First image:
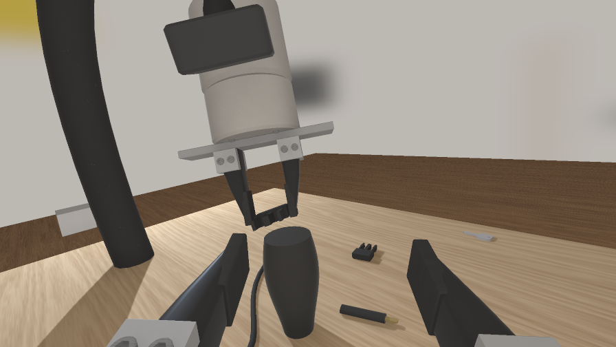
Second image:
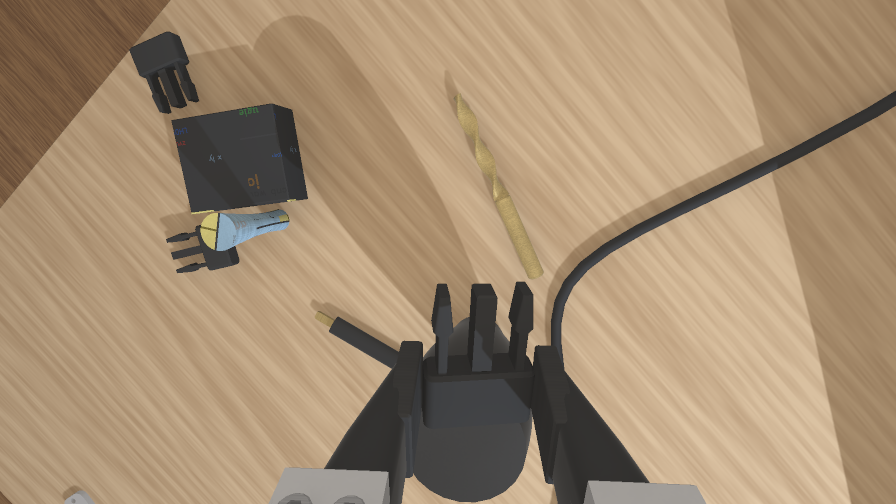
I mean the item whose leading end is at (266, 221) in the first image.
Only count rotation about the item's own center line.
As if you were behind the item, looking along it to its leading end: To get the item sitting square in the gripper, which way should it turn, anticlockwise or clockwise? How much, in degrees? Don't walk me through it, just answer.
anticlockwise, 9 degrees
